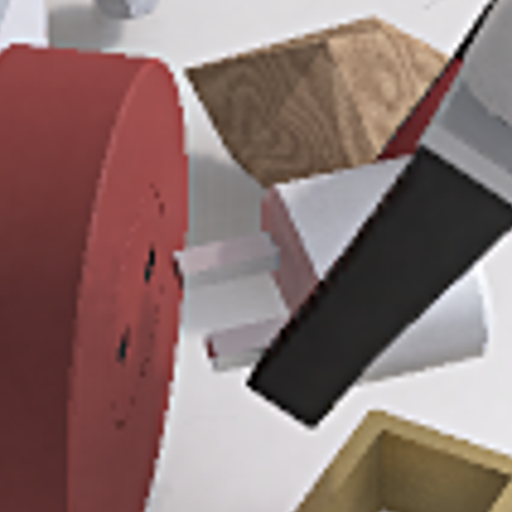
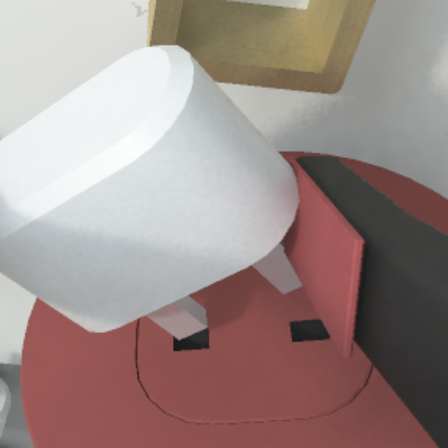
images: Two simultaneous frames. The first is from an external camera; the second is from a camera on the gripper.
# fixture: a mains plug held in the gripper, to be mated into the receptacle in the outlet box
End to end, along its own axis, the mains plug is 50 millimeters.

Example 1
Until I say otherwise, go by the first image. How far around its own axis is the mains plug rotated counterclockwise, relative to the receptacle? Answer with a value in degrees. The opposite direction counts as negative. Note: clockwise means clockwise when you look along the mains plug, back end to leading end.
3
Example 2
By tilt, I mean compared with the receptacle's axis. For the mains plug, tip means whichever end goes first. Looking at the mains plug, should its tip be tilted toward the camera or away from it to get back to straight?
away
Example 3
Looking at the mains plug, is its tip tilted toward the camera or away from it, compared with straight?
toward
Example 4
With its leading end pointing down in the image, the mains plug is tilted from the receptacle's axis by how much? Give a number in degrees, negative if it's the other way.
19
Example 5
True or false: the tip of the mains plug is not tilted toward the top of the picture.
True
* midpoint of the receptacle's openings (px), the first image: (136, 306)
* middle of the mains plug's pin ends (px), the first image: (192, 312)
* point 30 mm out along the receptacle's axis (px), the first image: (302, 325)
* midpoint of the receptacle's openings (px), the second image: (249, 335)
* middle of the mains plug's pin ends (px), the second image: (244, 303)
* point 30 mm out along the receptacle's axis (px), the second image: (233, 230)
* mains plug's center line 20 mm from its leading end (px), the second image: (178, 247)
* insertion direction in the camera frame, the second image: [0.21, 0.69, 0.70]
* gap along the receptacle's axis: 10.2 mm
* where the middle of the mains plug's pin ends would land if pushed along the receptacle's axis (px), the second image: (249, 335)
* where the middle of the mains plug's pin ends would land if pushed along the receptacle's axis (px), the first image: (136, 306)
